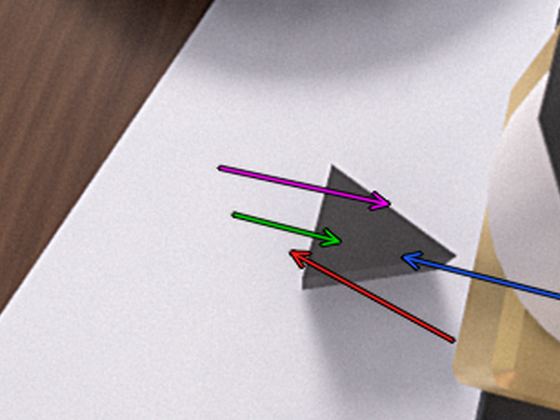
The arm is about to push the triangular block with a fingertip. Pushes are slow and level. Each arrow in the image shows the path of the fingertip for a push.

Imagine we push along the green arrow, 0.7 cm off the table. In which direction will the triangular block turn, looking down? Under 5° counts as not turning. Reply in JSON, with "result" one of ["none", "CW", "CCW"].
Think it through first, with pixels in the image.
The push goes from (234, 214) to (338, 241).
In the image, it goes mostly right.
The center of mass is at (359, 241). Projected to the push's height, it's at (357, 246).
The push's line passes through the center of mass.
Pushing right, through the center of mass, slides it with almost no turn.
Answer: {"result": "none"}
